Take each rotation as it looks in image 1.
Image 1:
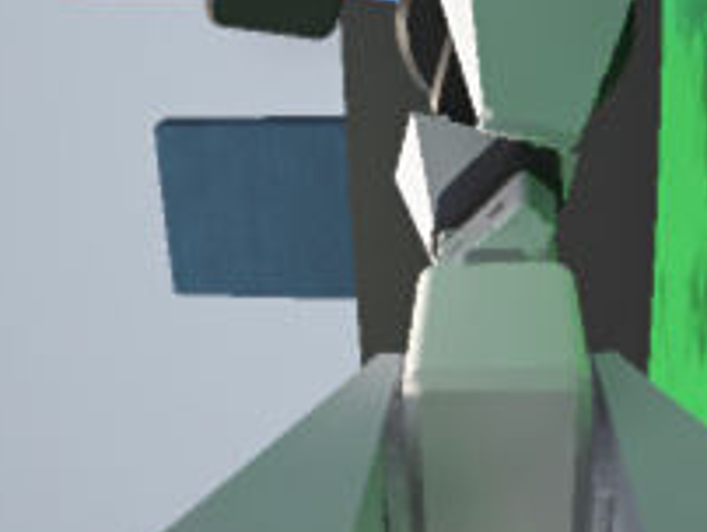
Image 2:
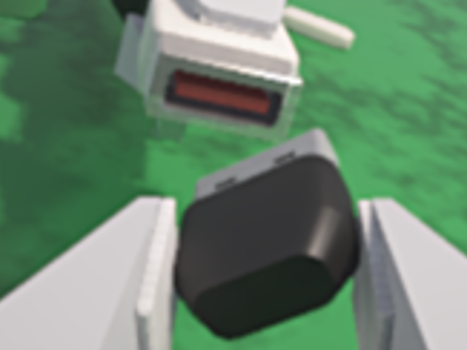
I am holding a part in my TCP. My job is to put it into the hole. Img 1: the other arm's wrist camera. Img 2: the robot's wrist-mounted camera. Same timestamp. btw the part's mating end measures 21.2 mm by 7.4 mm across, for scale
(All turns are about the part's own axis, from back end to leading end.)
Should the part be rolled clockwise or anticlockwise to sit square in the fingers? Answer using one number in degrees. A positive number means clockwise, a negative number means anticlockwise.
-27
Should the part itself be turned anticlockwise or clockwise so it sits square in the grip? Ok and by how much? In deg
27 deg anticlockwise
